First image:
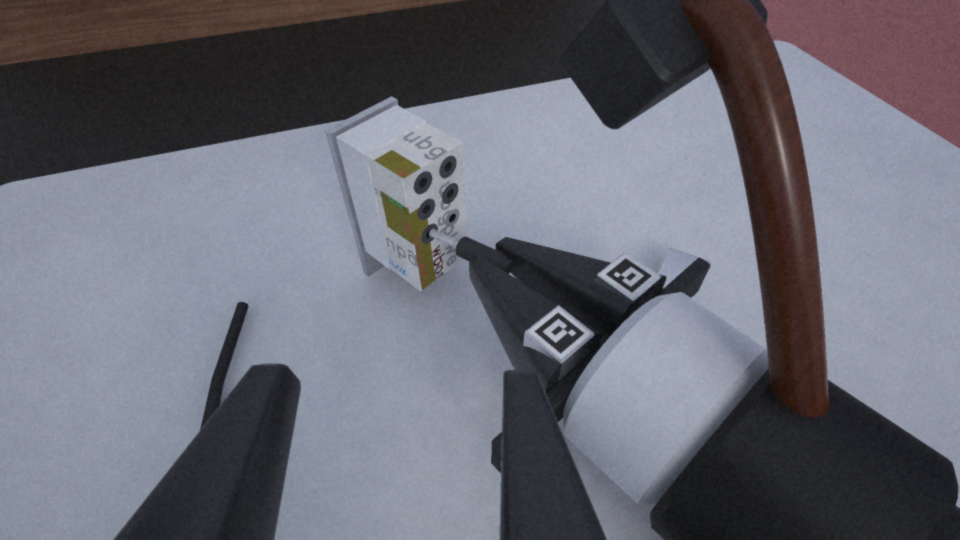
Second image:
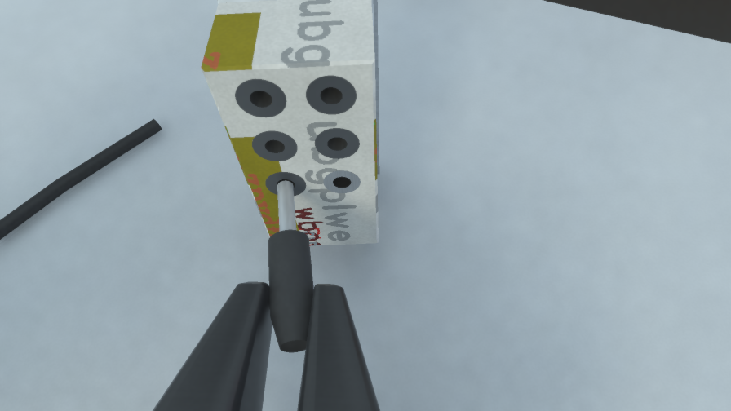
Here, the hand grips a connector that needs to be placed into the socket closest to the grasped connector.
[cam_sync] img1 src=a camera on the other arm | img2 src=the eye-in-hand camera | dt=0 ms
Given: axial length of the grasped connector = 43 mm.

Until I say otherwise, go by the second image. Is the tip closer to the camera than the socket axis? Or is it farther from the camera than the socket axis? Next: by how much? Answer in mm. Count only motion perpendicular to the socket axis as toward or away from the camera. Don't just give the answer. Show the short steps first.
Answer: The second image: tip at (285, 184), socket at (285, 184)
The first image: tip at (431, 232), socket at (429, 233)
Let g be the gap along the axis, d the offset away from the second image's camera, and s the offset to the right in the second image
s ≈ -0.2 mm
In the second image it looks -0.1 mm out along the axis: 0.8 g + 0.6 d = -0.1
In the first image it looks -0.9 mm across the axis (down is positive): 0.73 d - 0.69 s = -0.9
Solving: g = 0.9 mm, d = -1.4 mm
Answer: Closer, 1.4 mm
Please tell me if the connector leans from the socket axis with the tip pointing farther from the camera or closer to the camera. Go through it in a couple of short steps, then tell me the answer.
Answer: If it were straight, the connector would be seen about 53° from end-on
It's seen about 48° from end-on
Its tail end leans 53 - 48 = 5° closer to the camera, so its tip points farther from the camera
Answer: Farther
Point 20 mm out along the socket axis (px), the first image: (460, 254)
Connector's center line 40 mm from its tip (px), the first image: (502, 265)
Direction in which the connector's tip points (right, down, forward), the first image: [-0.80, -0.39, 0.45]
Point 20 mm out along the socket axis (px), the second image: (279, 251)
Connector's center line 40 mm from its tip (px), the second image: (294, 330)
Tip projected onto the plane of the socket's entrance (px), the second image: (285, 181)
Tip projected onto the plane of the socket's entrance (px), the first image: (429, 231)
